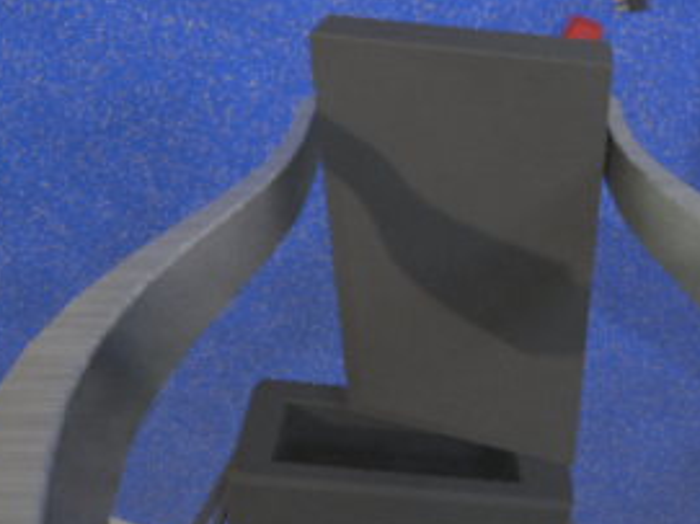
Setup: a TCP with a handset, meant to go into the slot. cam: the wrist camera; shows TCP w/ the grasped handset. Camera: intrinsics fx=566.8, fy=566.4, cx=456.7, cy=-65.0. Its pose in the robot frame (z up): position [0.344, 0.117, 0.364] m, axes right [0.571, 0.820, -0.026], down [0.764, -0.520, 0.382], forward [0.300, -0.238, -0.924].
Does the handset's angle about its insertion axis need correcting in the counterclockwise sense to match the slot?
Yes.
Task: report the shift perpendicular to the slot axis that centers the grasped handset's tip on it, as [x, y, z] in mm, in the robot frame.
[-11.8, -12.5, 1.9]
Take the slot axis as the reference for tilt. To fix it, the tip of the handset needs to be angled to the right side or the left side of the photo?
It needs to be angled to the left side.
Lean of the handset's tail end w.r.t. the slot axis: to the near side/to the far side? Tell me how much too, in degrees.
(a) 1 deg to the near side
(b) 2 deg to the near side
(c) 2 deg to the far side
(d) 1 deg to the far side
b
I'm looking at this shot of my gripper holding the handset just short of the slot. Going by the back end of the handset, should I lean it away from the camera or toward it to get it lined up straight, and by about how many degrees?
Away from the camera, 2°
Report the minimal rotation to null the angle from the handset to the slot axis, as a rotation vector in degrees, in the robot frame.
[0, -1, -9]
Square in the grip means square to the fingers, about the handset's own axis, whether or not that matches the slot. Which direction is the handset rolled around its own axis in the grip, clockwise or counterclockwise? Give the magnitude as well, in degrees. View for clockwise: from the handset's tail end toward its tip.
12 deg clockwise
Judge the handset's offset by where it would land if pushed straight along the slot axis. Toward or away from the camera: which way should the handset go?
Toward the camera
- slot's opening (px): (400, 440)
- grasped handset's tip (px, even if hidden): (460, 418)
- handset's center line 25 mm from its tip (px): (459, 362)
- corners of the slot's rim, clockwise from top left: (287, 400), (515, 421), (520, 481), (272, 460)
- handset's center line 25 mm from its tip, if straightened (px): (472, 363)
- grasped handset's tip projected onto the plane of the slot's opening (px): (455, 439)
